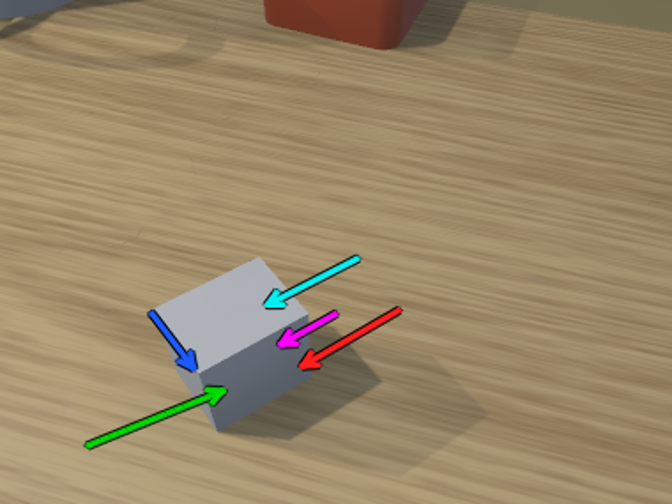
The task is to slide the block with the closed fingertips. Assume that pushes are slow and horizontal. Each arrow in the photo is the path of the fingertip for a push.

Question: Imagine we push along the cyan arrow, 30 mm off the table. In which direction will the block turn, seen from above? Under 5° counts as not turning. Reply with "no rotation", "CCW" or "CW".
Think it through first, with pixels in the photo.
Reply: The push goes from (357, 258) to (267, 304).
In the photo, it goes mostly left.
The center of mass is at (238, 345). Projected to the push's height, it's at (233, 320).
The push's line passes through the center of mass.
Pushing left, through the center of mass, slides it with almost no turn.
Answer: no rotation
